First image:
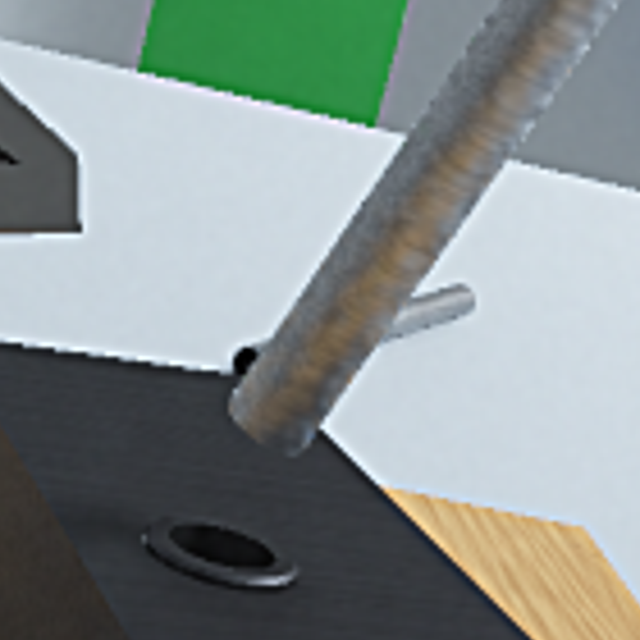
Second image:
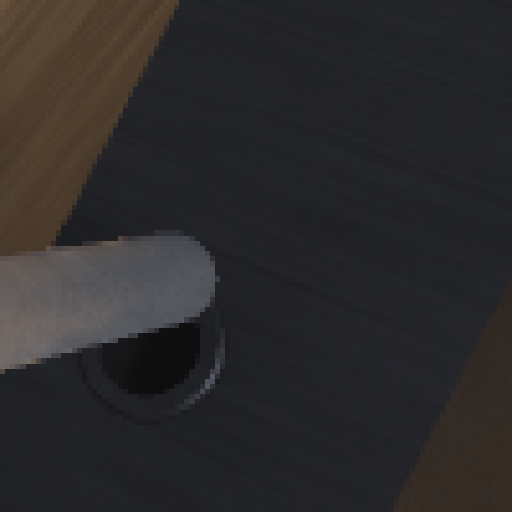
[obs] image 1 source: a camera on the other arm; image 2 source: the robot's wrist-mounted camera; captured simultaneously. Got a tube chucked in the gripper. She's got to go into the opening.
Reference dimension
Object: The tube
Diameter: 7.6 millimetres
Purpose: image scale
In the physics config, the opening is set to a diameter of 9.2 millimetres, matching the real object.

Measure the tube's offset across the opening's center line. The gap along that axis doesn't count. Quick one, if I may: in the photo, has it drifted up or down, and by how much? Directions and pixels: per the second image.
Up, 2.2 mm
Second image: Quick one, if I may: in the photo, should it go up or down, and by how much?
Down, 2.2 mm
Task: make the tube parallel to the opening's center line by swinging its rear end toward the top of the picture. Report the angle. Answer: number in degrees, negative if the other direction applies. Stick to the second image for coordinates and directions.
20
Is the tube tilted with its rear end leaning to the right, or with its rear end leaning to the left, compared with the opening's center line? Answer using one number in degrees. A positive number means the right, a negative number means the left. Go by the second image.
1
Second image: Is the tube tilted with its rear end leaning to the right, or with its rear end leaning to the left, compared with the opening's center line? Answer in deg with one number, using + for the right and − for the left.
1
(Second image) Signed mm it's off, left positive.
-5.7 mm
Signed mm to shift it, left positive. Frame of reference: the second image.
5.7 mm
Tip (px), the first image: [266, 424]
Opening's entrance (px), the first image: [222, 546]
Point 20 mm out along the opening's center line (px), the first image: [279, 322]
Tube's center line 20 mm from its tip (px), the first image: [393, 241]
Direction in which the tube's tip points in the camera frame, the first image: [-0.44, 0.78, 0.45]
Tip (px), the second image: [170, 277]
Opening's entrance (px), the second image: [148, 345]
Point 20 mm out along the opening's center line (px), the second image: [60, 281]
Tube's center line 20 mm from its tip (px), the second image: [100, 292]
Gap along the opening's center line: 9.6 mm
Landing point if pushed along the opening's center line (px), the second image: [209, 308]
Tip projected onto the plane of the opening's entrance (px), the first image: [240, 526]
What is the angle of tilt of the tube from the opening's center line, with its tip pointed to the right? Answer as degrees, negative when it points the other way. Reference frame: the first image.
-18
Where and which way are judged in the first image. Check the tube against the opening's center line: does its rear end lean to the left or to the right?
Right
